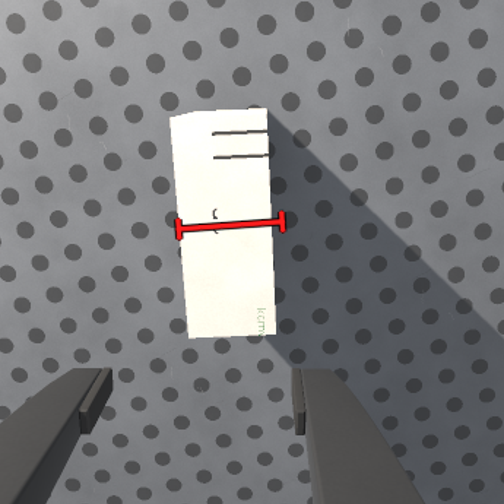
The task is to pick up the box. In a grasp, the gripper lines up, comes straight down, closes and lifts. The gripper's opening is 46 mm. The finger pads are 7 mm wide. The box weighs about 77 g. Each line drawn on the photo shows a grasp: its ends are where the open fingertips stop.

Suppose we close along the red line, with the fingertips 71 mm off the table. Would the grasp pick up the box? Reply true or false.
true
